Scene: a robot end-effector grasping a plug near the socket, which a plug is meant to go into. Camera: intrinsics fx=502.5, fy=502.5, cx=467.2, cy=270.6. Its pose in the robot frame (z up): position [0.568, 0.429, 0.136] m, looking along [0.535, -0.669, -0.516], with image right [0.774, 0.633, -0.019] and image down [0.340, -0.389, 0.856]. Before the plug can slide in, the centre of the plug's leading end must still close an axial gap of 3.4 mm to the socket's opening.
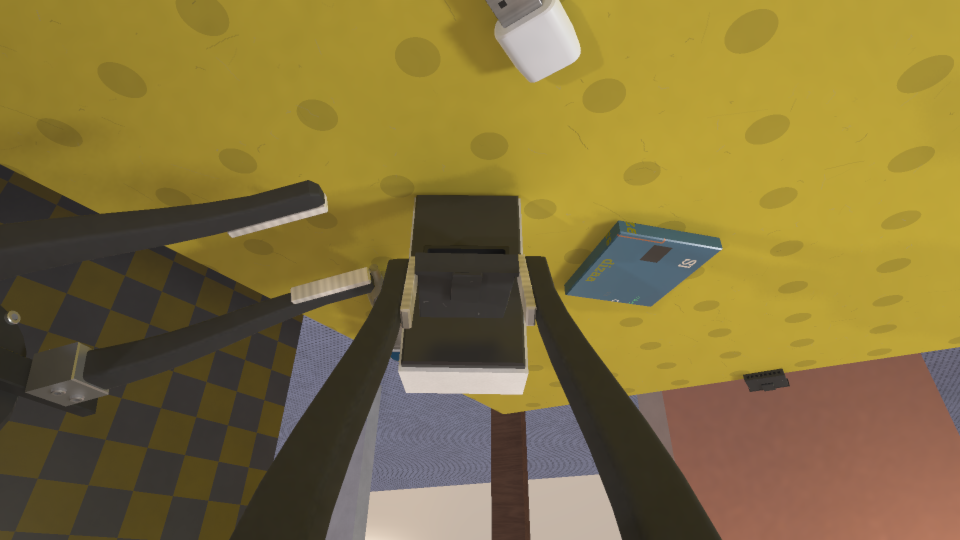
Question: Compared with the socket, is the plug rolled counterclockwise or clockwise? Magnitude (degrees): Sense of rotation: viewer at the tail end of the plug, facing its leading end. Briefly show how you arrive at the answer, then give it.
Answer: Across its leading end, its midline runs from [419, 309] to [503, 310]
Matched to the socket, that would run from [419, 308] to [503, 312]
So it's rolled about 2° counterclockwise
So: Counterclockwise, 2°

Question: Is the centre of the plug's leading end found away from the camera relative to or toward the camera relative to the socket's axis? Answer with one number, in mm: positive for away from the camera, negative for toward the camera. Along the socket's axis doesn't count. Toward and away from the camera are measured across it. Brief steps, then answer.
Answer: Leading end at [461, 310], socket at [466, 255]
Gap along the axis ≈ 3.4 mm
Pushed straight in, it lands at [461, 314]
Its miss has a component of 58.6 px toward the camera
Scale that way ≈ 2.55 px/mm
Offset = 58.6 / 2.55 = 23.0 mm
So: -23.0

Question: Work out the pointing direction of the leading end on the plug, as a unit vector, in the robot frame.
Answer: [0.58, -0.81, 0.00]

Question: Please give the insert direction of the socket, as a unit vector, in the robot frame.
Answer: [0.64, -0.77, 0.00]

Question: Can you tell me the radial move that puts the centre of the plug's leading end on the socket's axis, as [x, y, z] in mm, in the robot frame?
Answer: [0.8, 0.6, -23.0]

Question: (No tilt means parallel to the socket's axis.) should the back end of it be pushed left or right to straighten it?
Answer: left

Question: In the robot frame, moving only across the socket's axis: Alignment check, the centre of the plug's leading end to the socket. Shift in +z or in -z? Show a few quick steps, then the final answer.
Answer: Move right ≈ 2.1 mm, along [0.77, 0.64, -0.05]
Move away from the camera ≈ 23.0 mm, along [-0.04, -0.03, -1.00]
z: 2.1 × -0.05 + 23.0 × -1.0 = -23.1 mm
So: -z

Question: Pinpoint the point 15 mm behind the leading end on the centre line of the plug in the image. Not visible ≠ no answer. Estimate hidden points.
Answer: [464, 287]

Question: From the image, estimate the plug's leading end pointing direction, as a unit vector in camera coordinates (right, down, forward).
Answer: [-0.06, 0.51, 0.86]

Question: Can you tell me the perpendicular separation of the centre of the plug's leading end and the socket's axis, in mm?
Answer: 23.1 mm
